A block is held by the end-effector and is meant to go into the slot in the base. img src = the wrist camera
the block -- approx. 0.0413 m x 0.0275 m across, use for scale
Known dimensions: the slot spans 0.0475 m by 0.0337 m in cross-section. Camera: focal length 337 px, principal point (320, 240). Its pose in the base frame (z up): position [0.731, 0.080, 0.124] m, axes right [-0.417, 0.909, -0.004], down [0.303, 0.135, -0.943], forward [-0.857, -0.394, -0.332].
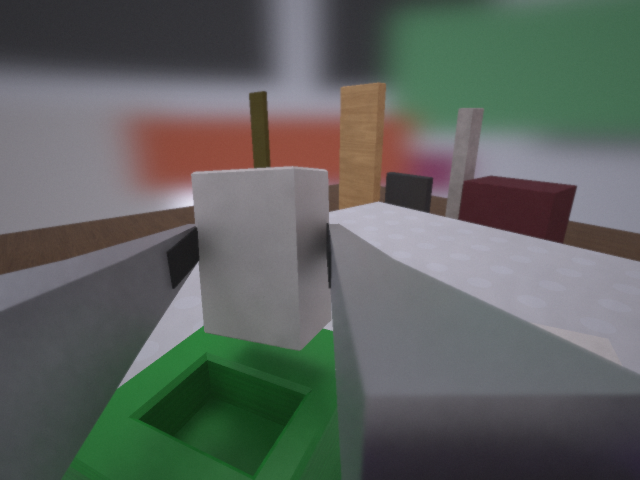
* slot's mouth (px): (225, 402)
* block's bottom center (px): (269, 327)
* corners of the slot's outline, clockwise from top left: (137, 414), (206, 356), (305, 390), (252, 471)
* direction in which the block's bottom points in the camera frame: [0.03, 0.99, 0.15]
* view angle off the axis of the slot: 47°
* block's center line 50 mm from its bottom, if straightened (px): (262, 203)
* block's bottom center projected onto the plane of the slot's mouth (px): (272, 364)
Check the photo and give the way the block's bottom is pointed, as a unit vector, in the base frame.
[0.16, 0.10, -0.98]
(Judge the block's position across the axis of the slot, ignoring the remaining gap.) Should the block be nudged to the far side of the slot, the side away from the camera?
No
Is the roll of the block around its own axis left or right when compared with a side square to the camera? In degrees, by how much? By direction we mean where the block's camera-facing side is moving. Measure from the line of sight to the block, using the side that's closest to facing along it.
left, 33°
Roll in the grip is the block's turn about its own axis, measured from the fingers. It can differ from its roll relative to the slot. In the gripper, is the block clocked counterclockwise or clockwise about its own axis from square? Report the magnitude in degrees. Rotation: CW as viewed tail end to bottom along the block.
clockwise, 24°
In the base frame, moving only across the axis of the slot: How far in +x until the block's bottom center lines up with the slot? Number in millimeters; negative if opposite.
24
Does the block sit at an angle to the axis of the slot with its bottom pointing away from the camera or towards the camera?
towards
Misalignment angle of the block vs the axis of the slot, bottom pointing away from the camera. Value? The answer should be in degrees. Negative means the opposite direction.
-11
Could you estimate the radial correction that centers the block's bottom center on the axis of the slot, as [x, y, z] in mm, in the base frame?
[23.8, -4.7, 0.0]
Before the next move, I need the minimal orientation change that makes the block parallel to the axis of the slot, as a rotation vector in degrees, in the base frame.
[-6, 9, 0]
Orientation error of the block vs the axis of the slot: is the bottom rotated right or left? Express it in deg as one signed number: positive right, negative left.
-1
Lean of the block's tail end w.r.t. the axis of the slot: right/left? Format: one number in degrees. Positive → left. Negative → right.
-1
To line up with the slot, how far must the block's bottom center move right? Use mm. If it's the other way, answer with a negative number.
-19
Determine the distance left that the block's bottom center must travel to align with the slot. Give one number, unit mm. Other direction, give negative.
19
